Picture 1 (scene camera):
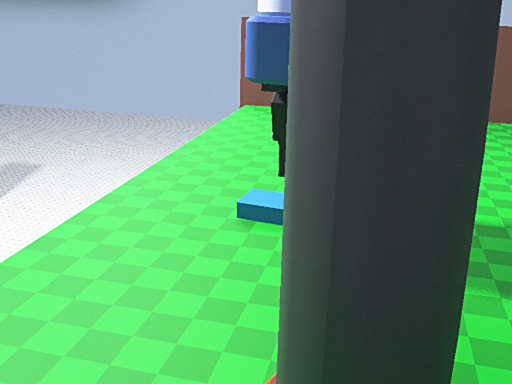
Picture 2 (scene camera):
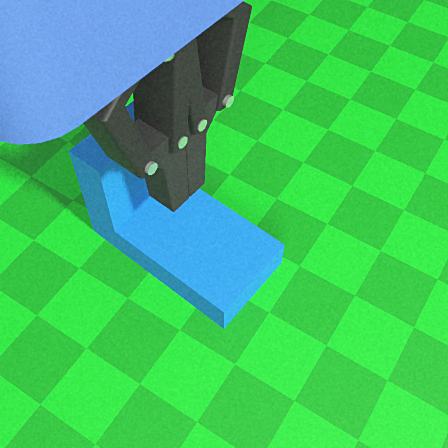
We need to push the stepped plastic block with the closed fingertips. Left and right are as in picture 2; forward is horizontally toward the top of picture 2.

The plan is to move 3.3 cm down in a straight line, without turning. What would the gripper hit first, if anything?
The stepped plastic block
